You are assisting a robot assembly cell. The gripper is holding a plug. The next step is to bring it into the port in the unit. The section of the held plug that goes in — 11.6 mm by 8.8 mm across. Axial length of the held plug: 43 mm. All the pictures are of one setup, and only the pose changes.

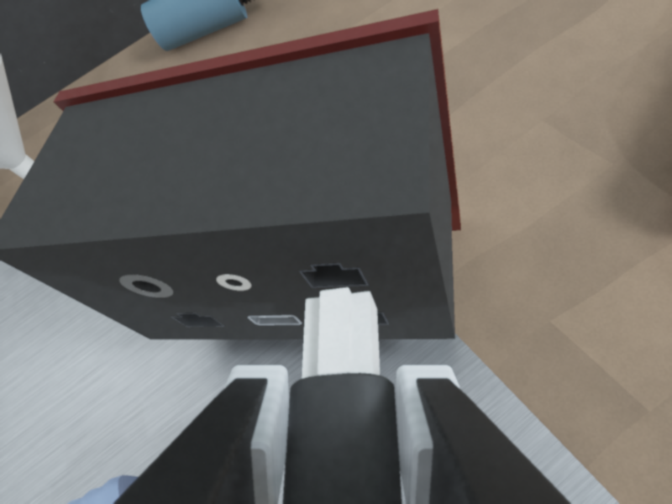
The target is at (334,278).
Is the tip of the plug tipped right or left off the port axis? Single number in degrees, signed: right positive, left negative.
-5
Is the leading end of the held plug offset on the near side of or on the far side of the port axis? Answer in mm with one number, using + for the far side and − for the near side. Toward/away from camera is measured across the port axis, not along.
-8

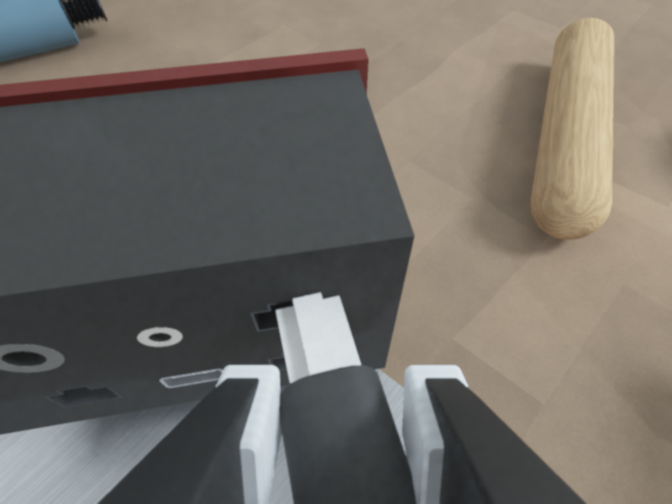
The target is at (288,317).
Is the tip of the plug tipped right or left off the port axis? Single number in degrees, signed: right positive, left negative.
-5
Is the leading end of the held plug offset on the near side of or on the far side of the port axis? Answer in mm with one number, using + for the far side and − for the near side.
-3

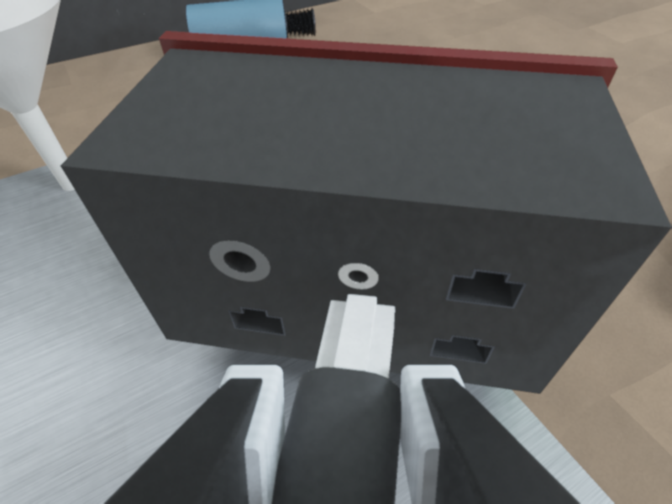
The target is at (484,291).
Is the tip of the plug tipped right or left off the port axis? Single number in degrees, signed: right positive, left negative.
0
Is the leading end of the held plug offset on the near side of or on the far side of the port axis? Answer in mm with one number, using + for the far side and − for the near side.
1
